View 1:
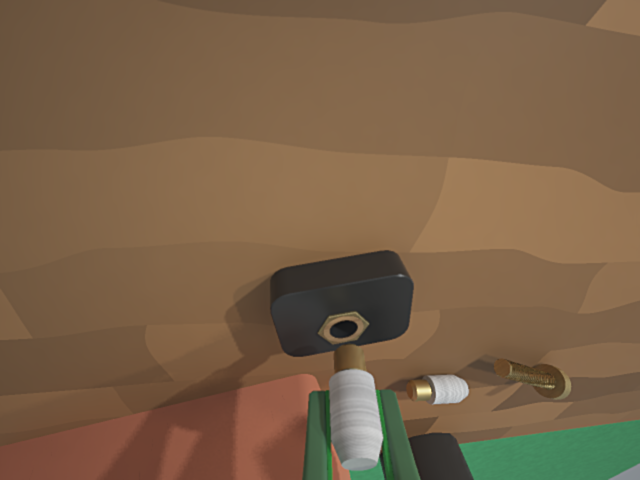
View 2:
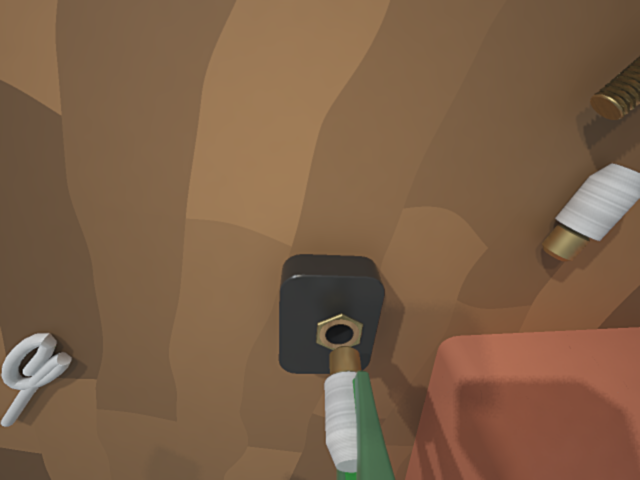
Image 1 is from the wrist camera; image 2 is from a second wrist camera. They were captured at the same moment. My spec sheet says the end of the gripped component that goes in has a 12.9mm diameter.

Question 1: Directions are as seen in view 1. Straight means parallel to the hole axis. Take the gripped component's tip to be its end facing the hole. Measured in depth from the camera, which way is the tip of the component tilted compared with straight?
Away from the camera
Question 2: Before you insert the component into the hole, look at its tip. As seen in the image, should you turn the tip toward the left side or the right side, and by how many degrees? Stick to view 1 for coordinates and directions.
The left side, 7 degrees
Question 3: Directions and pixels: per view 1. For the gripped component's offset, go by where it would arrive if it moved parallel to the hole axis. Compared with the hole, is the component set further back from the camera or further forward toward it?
Further back
